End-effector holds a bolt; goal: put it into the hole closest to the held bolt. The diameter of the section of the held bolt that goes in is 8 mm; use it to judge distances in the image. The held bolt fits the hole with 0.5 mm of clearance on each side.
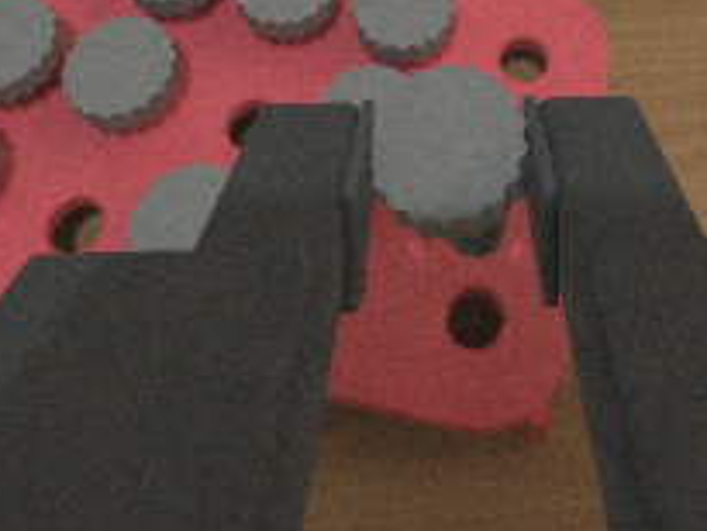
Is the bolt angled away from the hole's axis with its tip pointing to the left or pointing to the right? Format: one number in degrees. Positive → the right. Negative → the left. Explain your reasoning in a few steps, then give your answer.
Tip at [477, 229]
20 mm back along its center line: [454, 164]
If it were straight, that would be at [479, 162]
The difference has a component of 24.4 px to the left
At about 8.28 px/mm, that's 24.4 / 8.28 = 2.9 mm
Its top leans asin(2.9 / 20) = 8° that way, so its tip points to the right
Answer: 8

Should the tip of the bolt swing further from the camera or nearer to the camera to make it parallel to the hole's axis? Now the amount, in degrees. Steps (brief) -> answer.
Tip at [477, 229]
20 mm back along its center line: [454, 164]
If it were straight, that would be at [479, 162]
The difference has a component of 2.0 px nearer to the camera
At about 8.21 px/mm, that's 2.0 / 8.21 = 0.2 mm
Its top leans asin(0.2 / 20) = 1° that way, so its tip points further from the camera
Answer: nearer, 1°

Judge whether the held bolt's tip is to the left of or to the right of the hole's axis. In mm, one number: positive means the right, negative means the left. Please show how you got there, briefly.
Tip at [477, 229], hole at [474, 316]
Gap along the axis ≈ 34.8 mm
Pushed straight in, it lands at [474, 318]
Its miss has a component of 0.6 px to the right
Scale that way ≈ 6.41 px/mm
Offset = 0.6 / 6.41 = 0.1 mm
Answer: 0.1

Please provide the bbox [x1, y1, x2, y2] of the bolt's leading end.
[448, 199, 505, 259]

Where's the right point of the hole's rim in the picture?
[502, 317]

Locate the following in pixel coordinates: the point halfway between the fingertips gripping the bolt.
[449, 145]

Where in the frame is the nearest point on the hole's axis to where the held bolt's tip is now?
[476, 227]
